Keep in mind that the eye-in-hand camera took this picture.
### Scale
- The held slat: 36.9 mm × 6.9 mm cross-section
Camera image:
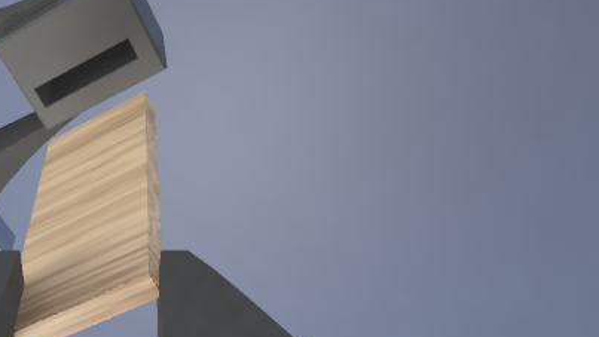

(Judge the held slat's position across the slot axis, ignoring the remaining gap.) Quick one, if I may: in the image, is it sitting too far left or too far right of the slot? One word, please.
right
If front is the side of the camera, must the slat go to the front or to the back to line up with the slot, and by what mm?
To the front, 9.3 mm.
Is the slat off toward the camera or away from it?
away
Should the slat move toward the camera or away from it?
toward
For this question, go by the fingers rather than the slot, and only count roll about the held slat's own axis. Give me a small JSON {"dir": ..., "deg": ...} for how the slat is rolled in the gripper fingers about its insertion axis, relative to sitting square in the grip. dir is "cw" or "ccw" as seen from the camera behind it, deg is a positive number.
{"dir": "ccw", "deg": 28.9}
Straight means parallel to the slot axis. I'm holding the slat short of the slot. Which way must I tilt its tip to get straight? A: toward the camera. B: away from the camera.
B
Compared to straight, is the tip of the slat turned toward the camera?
Yes
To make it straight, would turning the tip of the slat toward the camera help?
No
